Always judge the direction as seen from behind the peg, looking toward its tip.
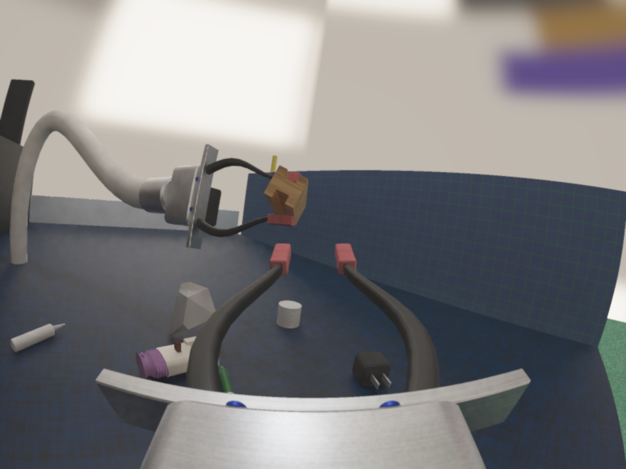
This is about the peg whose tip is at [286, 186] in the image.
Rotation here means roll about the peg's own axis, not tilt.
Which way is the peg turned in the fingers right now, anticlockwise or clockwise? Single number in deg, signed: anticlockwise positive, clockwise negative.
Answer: 20
